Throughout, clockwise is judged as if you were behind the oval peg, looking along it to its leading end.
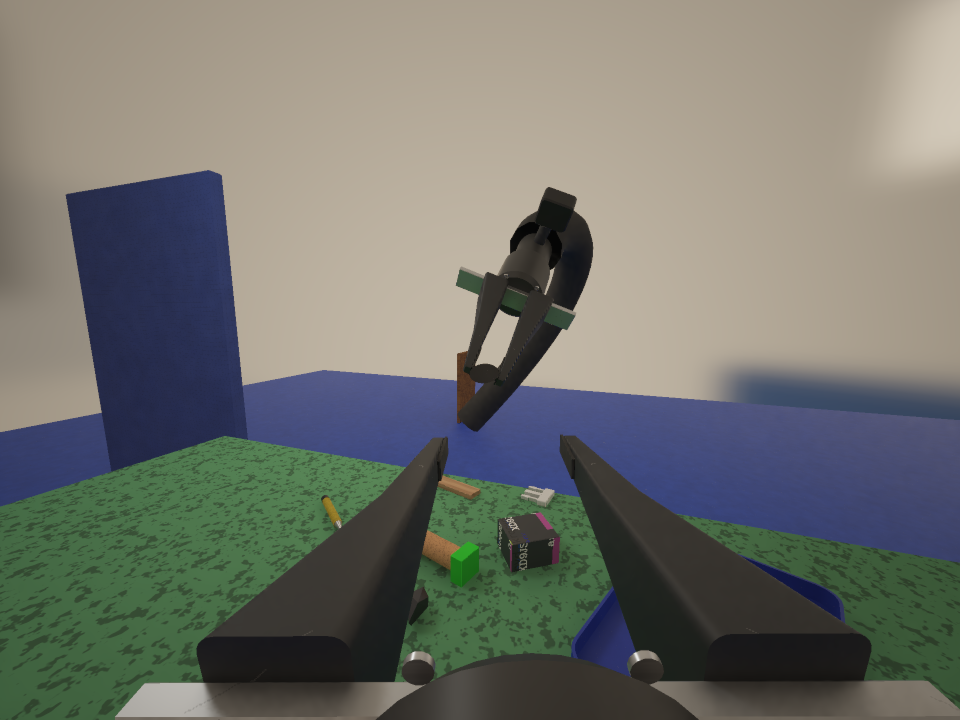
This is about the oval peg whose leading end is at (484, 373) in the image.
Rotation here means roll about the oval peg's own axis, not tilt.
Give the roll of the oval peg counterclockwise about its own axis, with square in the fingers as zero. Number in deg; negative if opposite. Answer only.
-27

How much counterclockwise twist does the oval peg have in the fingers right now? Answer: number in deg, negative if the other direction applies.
-27
